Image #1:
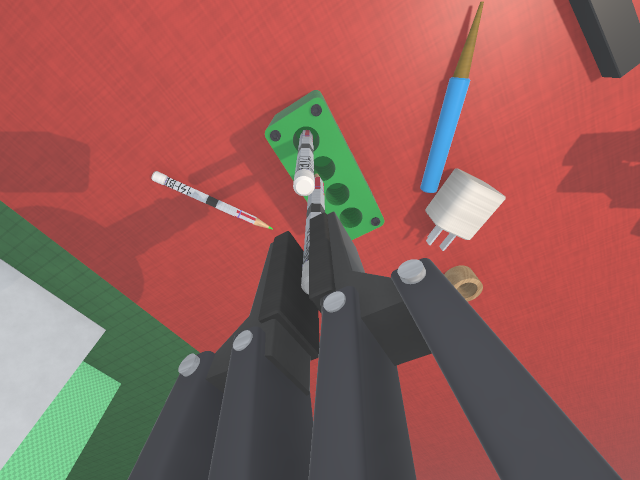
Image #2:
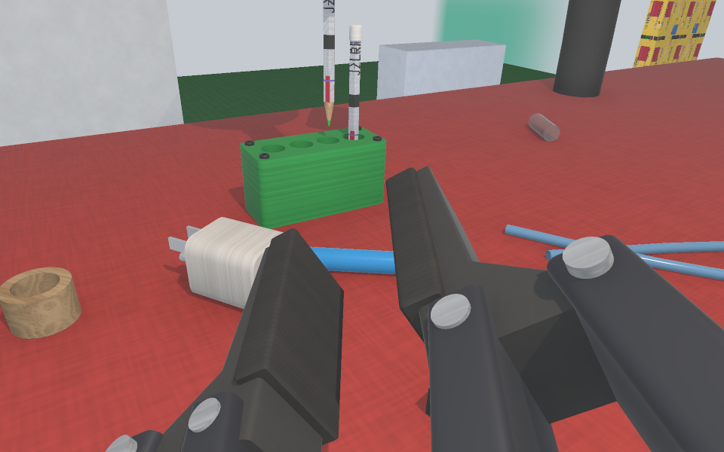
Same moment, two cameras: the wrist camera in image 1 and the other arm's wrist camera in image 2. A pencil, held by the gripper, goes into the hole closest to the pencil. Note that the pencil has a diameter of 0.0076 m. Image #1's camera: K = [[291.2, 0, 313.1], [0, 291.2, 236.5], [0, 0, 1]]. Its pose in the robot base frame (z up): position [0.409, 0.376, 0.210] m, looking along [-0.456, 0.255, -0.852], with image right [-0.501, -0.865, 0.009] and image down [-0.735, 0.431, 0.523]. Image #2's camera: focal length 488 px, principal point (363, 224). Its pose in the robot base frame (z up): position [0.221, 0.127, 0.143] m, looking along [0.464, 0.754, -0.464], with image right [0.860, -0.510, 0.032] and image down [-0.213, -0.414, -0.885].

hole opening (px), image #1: (322, 168)
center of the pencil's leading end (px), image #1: (316, 172)
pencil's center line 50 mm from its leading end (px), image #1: (315, 213)
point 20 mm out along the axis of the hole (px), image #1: (323, 181)
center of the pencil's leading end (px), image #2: (329, 125)
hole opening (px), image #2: (328, 140)
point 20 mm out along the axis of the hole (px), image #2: (328, 109)
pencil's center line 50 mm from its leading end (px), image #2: (329, 43)
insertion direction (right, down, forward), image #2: [-0.03, 0.89, 0.46]
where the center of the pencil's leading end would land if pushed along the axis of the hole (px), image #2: (329, 138)
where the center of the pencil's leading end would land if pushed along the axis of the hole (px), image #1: (316, 168)

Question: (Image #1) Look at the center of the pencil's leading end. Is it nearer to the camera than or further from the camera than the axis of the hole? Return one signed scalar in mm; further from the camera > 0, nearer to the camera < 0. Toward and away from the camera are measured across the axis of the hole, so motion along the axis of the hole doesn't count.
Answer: -0.8

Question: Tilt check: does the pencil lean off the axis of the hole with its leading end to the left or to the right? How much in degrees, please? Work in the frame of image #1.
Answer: right, 1 deg

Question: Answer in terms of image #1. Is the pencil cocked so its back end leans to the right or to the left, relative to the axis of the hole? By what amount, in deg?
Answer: left, 1 deg
